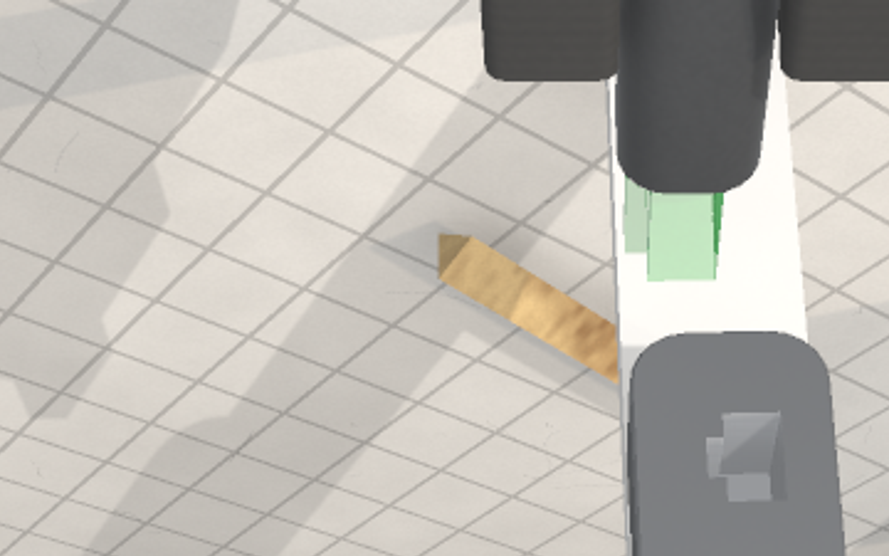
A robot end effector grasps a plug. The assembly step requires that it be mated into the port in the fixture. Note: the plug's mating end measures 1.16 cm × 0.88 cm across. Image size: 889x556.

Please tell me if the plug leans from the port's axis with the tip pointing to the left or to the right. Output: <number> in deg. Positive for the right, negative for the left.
0

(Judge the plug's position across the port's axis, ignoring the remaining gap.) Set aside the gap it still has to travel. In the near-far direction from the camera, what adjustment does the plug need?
Move it farther from the camera.
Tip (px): (680, 234)
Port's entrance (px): (754, 456)
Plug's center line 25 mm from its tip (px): (692, 47)
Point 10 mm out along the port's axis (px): (761, 412)
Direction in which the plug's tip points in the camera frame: [0.00, 0.40, 0.92]
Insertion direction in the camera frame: [0.00, 0.36, 0.93]
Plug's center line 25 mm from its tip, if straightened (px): (693, 55)
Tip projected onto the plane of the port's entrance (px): (662, 463)
